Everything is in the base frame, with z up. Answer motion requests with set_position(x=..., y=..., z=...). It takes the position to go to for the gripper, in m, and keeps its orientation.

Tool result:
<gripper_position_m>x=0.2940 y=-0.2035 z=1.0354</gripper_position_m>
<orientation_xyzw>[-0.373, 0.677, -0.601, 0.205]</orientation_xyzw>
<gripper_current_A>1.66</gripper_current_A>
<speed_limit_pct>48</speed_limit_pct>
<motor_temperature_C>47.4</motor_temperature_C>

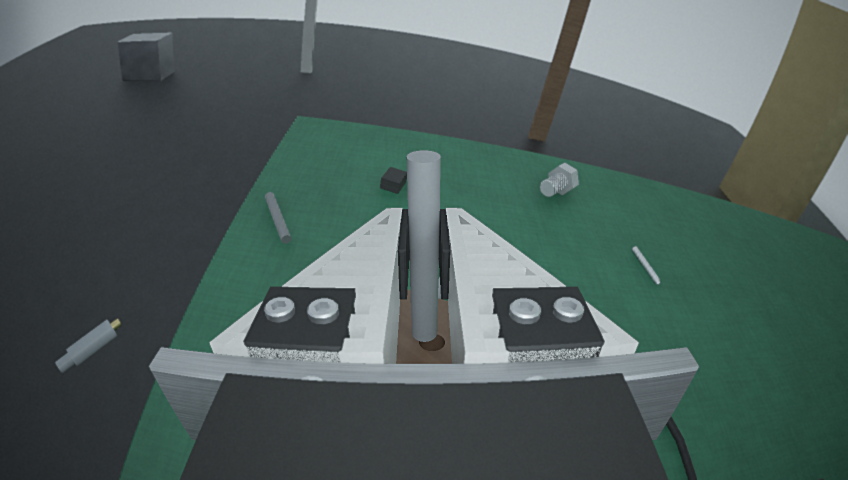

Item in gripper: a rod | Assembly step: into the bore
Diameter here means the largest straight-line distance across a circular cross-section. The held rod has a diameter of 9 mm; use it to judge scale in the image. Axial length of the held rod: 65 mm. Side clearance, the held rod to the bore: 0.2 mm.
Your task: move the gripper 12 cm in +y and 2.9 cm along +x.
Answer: set_position(x=0.3230, y=-0.0835, z=1.0354)
